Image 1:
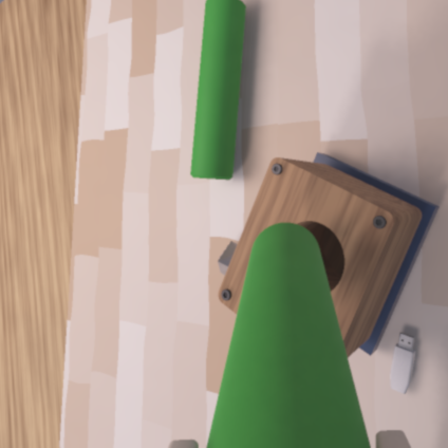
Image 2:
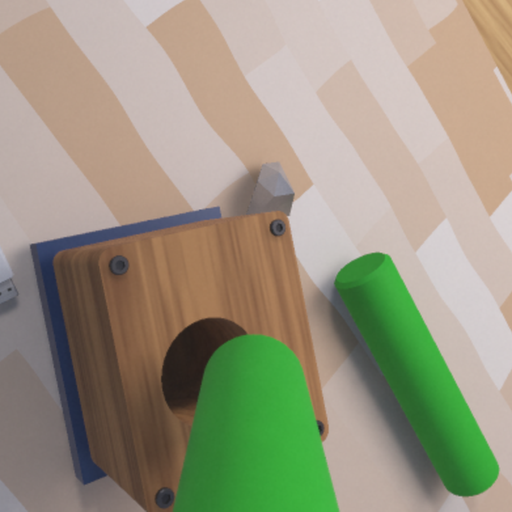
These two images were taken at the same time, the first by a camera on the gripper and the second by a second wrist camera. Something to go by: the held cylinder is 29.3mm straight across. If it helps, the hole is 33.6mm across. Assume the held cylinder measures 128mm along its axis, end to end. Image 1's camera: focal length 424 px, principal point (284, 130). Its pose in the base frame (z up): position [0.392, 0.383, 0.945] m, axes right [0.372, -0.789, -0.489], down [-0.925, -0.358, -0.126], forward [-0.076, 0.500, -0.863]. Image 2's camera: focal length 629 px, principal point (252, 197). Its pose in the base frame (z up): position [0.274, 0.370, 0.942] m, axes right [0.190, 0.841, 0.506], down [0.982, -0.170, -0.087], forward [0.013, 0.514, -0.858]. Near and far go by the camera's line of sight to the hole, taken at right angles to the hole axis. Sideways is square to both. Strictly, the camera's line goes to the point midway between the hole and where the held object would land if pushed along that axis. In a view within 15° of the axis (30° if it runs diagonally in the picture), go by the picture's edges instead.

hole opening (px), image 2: (212, 372)
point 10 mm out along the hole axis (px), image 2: (227, 377)
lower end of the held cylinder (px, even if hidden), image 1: (285, 254)
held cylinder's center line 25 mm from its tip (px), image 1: (285, 277)
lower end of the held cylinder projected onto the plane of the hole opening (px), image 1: (303, 250)
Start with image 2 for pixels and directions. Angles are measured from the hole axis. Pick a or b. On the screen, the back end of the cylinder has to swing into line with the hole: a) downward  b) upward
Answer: b
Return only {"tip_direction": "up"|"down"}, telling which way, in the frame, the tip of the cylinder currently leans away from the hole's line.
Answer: {"tip_direction": "up"}
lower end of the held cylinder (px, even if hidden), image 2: (253, 382)
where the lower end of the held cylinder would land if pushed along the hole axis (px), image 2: (225, 373)
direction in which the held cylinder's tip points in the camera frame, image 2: [0.00, -0.05, 1.00]
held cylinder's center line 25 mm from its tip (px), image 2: (254, 416)
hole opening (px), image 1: (310, 258)
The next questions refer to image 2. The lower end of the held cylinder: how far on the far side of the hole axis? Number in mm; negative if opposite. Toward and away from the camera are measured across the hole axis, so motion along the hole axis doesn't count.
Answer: 5
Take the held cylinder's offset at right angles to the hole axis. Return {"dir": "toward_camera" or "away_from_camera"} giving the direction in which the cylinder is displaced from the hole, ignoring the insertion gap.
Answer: {"dir": "away_from_camera"}
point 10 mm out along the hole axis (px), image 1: (300, 261)
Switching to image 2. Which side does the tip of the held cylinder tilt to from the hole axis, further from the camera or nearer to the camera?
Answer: further
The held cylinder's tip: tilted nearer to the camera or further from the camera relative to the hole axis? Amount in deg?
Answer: further, 25.9 degrees
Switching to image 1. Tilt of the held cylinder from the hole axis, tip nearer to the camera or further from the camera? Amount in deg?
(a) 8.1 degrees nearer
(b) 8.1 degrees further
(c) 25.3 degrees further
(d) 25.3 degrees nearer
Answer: c
